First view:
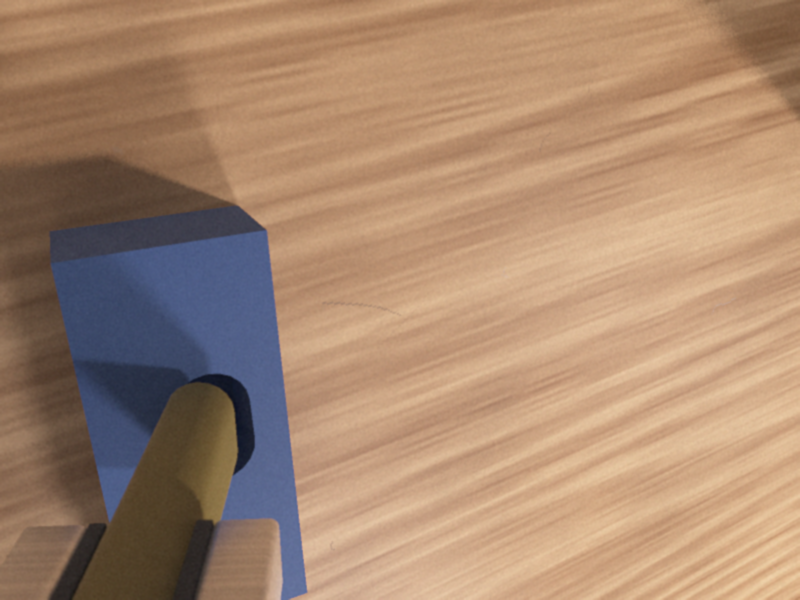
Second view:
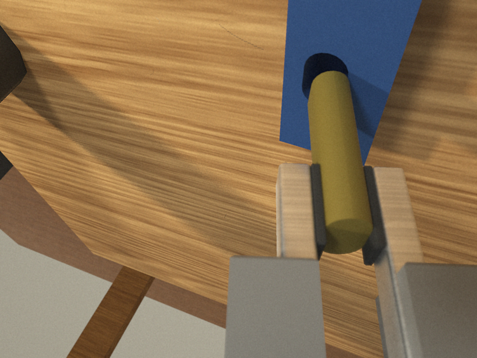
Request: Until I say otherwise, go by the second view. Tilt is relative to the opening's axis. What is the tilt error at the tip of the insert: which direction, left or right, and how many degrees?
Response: Left, 21°
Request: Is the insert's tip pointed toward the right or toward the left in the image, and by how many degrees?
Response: Toward the left, 21°
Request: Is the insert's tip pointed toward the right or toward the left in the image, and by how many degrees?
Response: Toward the left, 21°
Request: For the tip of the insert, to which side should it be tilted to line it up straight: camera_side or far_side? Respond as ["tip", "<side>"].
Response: ["tip", "camera_side"]
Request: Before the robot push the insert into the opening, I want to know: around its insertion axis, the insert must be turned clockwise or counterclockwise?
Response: Counterclockwise
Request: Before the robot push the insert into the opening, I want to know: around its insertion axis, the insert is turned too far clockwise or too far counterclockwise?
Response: Too far clockwise
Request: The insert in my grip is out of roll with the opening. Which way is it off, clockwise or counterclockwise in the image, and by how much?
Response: Clockwise, by 3°.
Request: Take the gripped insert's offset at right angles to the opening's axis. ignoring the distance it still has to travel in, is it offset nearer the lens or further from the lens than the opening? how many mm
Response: further from the lens, 1.4 mm
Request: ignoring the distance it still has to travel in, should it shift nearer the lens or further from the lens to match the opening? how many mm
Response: nearer the lens, 1.4 mm
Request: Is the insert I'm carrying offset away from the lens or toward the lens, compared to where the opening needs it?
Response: It's offset away from the lens.
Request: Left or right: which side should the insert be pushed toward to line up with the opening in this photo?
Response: left
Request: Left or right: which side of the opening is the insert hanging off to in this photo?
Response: right
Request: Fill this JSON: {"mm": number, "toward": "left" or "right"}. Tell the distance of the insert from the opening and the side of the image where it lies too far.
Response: {"mm": 2.6, "toward": "right"}
